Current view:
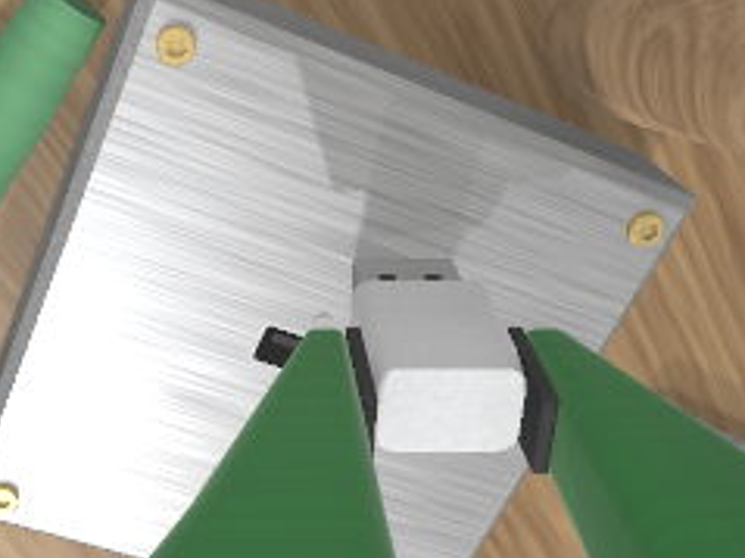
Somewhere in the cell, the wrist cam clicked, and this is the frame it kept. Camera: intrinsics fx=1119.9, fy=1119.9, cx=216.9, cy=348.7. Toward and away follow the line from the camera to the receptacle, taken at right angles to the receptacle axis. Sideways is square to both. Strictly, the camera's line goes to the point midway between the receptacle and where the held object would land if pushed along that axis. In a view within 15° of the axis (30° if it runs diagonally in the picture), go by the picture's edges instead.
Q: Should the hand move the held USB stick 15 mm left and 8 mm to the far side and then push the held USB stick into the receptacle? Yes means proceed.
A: No. Swing the held USB stick's rear end 4 deg right, pivoting on its leading end. Twist it 22 deg clockwise, as seen from its rear end. Then make that move, and push it straight in.
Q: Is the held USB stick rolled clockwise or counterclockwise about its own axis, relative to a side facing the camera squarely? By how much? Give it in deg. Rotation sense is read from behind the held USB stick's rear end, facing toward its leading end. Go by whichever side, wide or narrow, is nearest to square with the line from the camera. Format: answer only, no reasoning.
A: Clockwise, 22 deg
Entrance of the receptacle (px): [304, 356]
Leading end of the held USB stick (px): [401, 274]
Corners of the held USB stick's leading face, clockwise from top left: [353, 257], [452, 257], [448, 291], [351, 291]
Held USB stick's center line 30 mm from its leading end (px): [445, 401]
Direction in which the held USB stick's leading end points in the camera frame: [0.00, -0.47, 0.88]
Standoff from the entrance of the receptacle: 3 mm
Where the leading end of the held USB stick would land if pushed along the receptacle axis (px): [395, 263]
